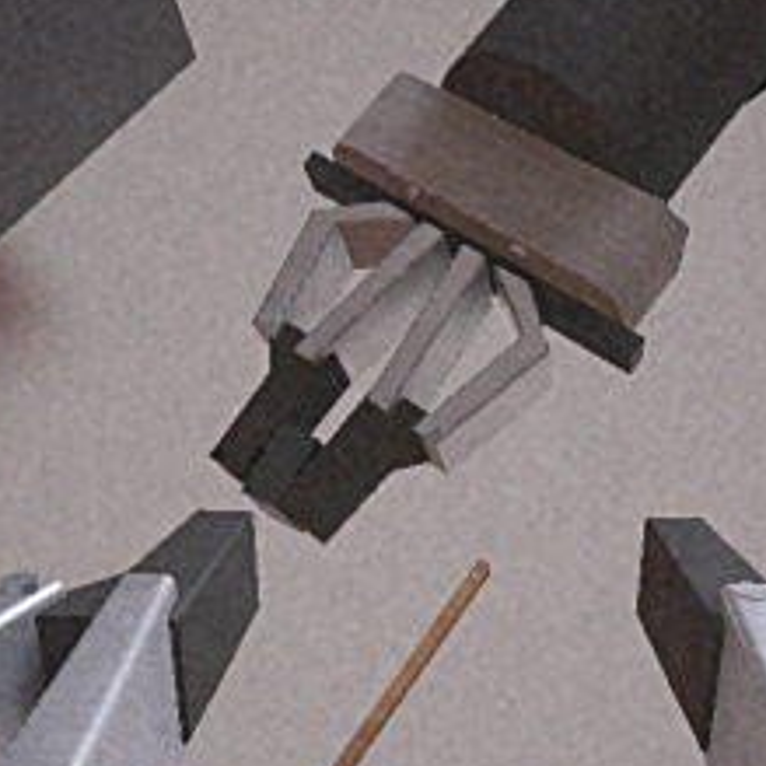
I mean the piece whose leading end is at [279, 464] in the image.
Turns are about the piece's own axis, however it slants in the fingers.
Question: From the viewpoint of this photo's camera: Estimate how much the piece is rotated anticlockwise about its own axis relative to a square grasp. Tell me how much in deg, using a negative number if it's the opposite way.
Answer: 9
